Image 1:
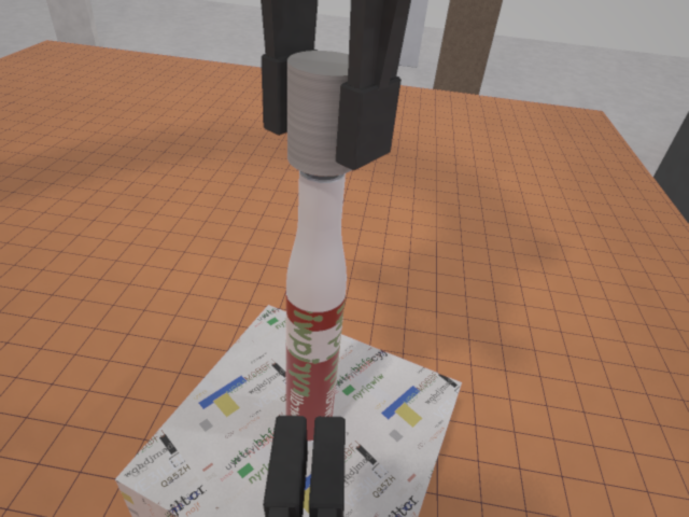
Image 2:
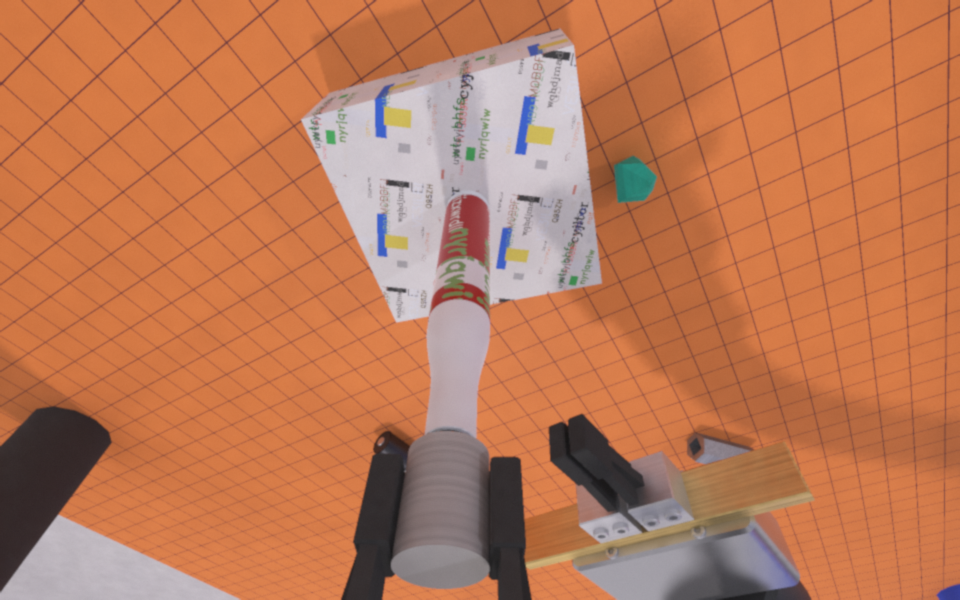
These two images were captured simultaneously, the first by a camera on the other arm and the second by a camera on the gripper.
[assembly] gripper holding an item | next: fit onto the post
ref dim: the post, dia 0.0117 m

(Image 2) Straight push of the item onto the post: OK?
Yes. It's lined up and straight, so push it straight on.
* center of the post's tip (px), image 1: [322, 170]
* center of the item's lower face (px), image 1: [323, 159]
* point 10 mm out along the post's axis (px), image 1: [324, 133]
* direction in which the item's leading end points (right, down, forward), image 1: [-0.08, 0.78, 0.62]
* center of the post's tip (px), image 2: [449, 443]
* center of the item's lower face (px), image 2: [449, 455]
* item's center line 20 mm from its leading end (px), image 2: [441, 549]
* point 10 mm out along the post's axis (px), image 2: [446, 484]
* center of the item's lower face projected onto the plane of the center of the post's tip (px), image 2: [449, 443]
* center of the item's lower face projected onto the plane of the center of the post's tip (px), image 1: [322, 170]
